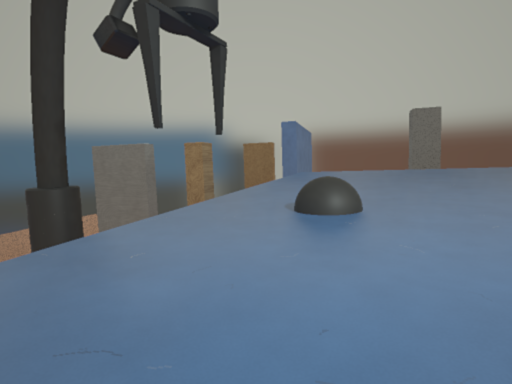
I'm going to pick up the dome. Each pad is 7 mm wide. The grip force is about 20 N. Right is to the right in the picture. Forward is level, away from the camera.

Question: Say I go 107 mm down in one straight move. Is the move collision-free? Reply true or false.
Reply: false
